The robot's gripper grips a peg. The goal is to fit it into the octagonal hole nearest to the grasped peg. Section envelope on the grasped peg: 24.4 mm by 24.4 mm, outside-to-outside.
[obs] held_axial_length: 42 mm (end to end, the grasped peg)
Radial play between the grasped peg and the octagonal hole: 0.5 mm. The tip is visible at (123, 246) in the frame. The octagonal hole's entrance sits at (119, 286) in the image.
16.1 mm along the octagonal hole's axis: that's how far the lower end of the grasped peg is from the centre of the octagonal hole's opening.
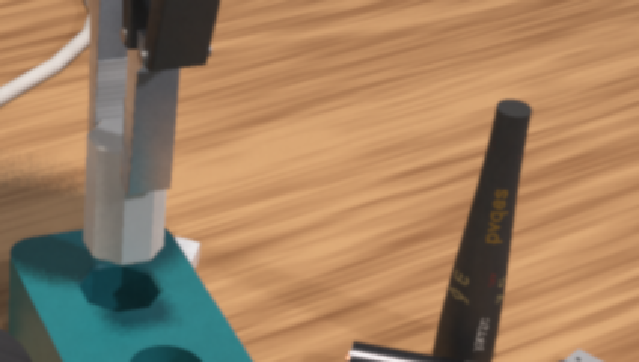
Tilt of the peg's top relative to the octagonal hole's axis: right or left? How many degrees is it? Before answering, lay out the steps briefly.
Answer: Tip at (123, 246)
10 mm back along its center line: (124, 220)
If it were straight, that would be at (124, 221)
The difference has a component of 0.5 px left
At about 3.05 px/mm, that's 0.5 / 3.05 = 0.2 mm
Its top leans asin(0.2 / 10) = 1° that way, so its tip points right
So: Left, 1°
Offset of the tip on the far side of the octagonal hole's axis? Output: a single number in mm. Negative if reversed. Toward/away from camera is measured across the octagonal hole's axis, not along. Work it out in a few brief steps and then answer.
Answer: Tip at (123, 246), octagonal hole at (119, 286)
Gap along the axis ≈ 16.1 mm
Pushed straight in, it lands at (120, 285)
Its miss has a component of 0.6 px farther from the camera
Scale that way ≈ 1.73 px/mm
Offset = 0.6 / 1.73 = 0.3 mm
So: +0.3
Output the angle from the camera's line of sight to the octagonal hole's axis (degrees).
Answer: 54°
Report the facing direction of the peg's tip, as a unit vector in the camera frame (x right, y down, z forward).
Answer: [-0.06, 0.82, 0.57]
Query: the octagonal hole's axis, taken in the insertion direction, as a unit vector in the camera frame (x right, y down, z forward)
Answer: [-0.07, 0.79, 0.61]
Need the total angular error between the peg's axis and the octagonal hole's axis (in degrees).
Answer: 3°
